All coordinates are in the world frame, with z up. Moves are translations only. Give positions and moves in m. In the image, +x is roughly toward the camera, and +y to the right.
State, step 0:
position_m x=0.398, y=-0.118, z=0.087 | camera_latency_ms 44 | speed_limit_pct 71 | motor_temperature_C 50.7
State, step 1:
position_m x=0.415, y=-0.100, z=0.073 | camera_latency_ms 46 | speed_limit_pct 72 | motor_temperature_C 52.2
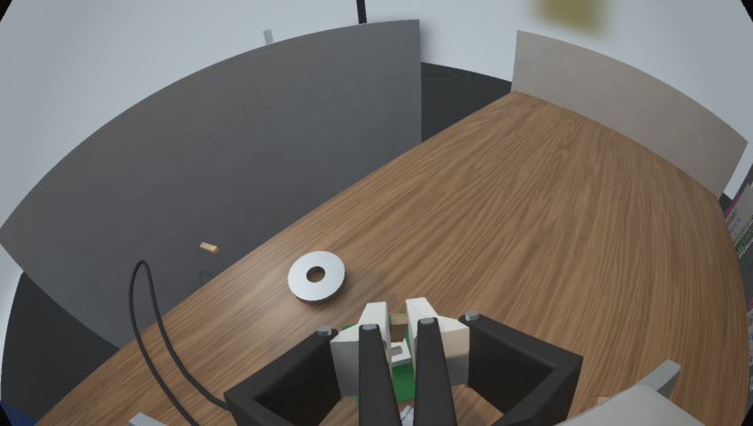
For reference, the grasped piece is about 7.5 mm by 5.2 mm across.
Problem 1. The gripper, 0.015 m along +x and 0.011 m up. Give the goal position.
x=0.430, y=-0.100, z=0.084
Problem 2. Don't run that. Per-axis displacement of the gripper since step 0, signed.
x=0.017, y=0.018, z=-0.014
